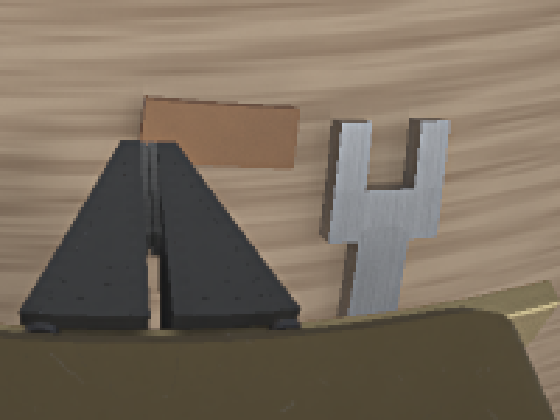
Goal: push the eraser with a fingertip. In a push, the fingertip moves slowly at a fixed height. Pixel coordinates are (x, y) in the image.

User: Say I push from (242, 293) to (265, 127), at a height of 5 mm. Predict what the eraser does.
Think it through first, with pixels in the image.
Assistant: In the image, it goes mostly up.
The center of mass is at (218, 133).
The push's line passes right of the center of mass.
Pushing up, right of the center of mass, turns it counterclockwise.
Answer: It slides, and turns counterclockwise by about 30° (seen from above).
